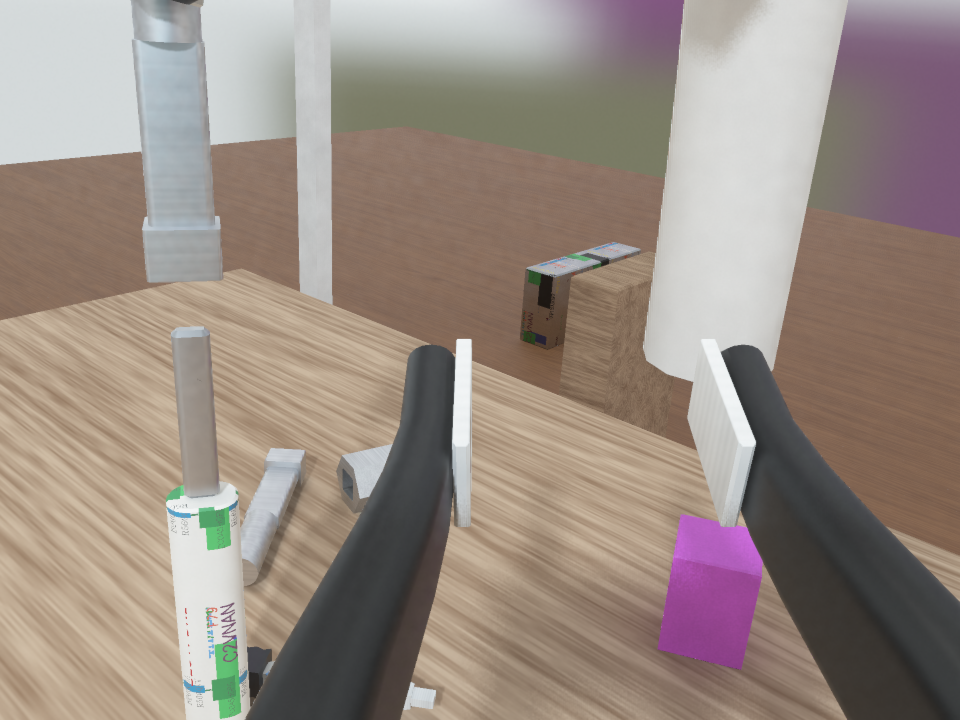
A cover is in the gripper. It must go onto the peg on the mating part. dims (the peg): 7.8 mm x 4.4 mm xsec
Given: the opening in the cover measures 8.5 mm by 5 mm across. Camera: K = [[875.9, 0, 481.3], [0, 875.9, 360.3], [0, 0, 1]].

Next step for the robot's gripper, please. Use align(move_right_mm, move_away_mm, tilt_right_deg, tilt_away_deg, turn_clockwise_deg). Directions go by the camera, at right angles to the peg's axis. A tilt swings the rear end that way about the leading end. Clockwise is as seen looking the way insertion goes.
align(0.0, 0.0, 0, 0, 0)

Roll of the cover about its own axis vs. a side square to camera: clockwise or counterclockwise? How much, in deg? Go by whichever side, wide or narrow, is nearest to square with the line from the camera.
Clockwise, 2°

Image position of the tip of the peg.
(190, 328)

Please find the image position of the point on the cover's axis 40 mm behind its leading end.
(170, 69)

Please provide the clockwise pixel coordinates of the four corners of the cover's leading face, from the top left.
(149, 266), (222, 264), (223, 281), (146, 283)

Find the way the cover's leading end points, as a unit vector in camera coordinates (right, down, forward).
[-0.06, 0.92, 0.39]

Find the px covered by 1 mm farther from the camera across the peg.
1.7

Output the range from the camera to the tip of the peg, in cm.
19.4 cm

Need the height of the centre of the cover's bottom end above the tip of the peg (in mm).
12.0 mm

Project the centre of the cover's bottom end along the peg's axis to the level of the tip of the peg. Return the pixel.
(190, 328)

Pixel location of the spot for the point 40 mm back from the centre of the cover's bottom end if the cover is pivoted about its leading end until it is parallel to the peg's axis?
(170, 69)

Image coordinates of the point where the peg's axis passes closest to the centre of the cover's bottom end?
(186, 273)
